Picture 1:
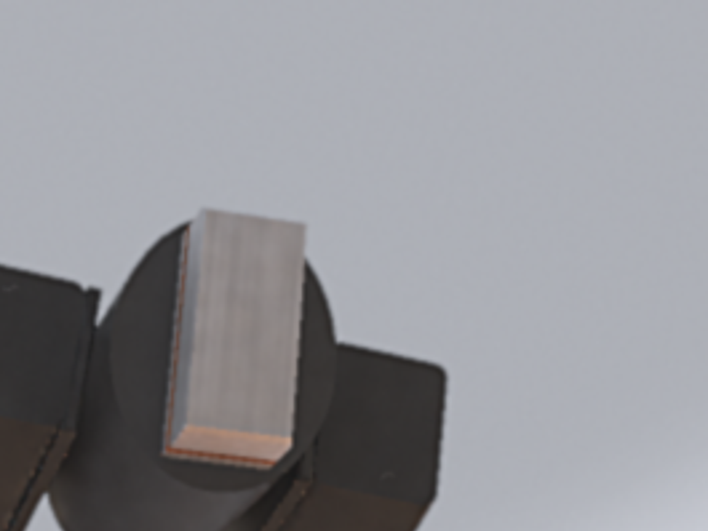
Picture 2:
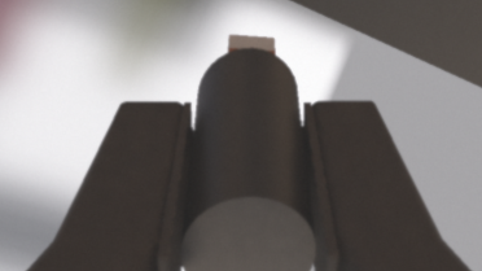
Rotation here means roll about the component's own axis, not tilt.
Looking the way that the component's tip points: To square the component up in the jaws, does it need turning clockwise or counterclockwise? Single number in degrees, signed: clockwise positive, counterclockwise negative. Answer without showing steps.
-5
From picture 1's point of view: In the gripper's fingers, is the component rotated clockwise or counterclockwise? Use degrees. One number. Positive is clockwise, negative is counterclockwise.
-5
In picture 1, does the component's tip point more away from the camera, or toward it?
Toward
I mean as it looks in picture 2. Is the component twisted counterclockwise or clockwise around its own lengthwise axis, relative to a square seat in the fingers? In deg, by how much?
5° clockwise
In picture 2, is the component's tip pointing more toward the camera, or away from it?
Away
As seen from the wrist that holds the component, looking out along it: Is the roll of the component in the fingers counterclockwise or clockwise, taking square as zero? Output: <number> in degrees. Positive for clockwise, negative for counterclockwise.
5
